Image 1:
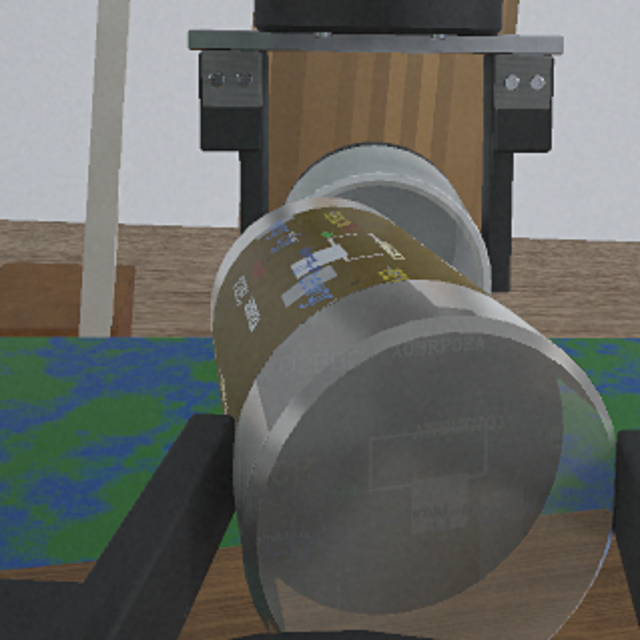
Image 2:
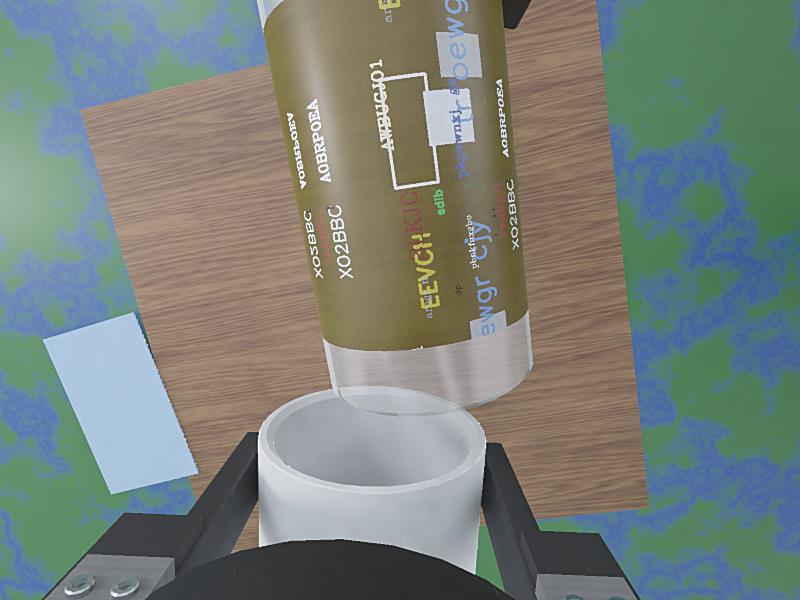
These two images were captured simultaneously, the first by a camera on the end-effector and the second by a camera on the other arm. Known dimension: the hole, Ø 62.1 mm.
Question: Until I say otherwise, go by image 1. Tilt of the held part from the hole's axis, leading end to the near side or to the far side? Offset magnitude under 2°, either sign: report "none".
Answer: Far side
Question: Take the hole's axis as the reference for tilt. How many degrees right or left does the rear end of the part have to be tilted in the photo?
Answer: 11° left.
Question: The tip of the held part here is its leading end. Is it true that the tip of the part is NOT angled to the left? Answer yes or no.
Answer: no
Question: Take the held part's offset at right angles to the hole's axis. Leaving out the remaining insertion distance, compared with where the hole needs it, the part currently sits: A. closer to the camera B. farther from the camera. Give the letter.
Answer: A
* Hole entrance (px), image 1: (378, 285)
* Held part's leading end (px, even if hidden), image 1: (320, 302)
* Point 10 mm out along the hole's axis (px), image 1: (379, 296)
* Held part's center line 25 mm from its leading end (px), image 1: (335, 328)
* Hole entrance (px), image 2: (374, 425)
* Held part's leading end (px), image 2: (431, 371)
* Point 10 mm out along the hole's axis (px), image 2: (375, 396)
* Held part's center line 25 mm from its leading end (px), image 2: (420, 292)
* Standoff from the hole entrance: 19.6 mm
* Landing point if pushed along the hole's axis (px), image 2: (427, 430)
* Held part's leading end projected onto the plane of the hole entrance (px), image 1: (322, 281)
